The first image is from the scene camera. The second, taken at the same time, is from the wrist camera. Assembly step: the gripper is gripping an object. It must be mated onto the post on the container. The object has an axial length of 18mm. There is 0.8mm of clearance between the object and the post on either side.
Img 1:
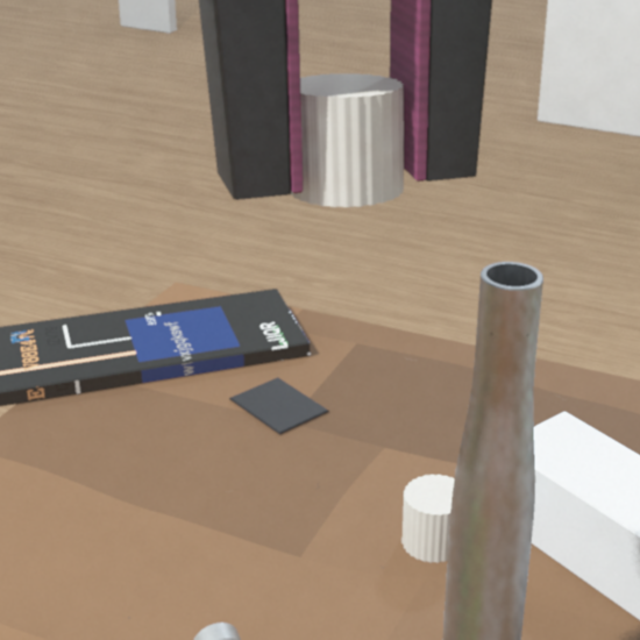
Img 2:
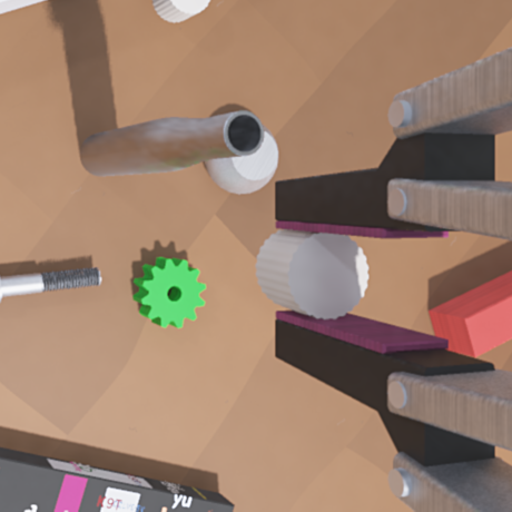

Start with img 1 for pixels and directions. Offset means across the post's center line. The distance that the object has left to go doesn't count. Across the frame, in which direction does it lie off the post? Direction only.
left
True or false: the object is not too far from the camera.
True
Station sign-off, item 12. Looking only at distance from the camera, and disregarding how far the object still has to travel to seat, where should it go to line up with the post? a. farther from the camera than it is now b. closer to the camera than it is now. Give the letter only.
a
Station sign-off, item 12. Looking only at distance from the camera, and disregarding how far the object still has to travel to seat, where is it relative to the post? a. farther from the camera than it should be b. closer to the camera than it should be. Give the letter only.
b
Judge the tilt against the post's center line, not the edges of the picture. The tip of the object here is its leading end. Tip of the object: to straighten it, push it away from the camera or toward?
Away
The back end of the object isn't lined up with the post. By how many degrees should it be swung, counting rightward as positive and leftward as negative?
+2°
